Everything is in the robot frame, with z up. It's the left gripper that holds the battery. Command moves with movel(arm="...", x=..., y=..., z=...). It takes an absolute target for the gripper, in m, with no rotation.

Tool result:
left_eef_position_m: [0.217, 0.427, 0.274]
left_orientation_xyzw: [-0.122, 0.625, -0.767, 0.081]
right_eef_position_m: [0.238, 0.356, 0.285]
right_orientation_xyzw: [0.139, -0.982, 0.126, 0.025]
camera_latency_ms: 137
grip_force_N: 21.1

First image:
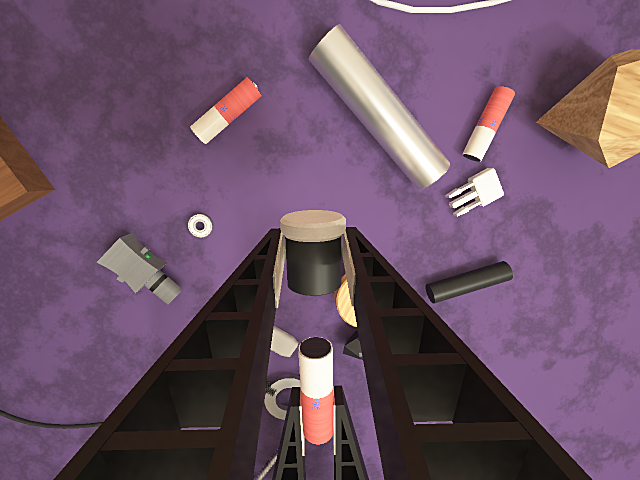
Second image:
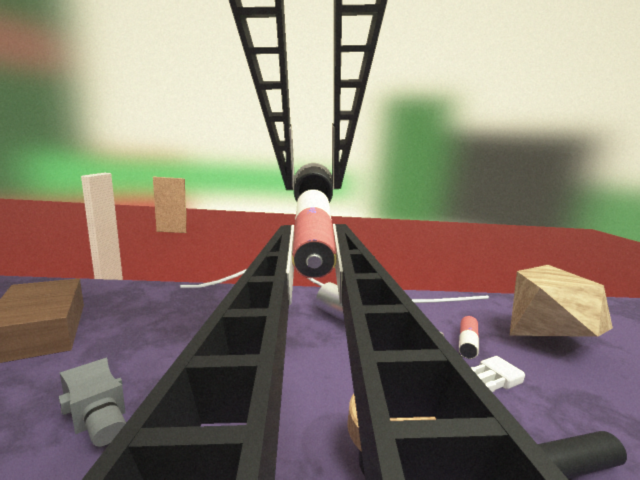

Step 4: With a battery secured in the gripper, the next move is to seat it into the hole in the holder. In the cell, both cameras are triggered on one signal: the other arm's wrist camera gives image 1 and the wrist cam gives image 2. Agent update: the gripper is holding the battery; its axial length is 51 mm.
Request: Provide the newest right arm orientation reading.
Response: [0.139, -0.982, 0.126, 0.025]

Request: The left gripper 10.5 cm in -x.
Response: movel(arm="left", x=0.112, y=0.427, z=0.274)
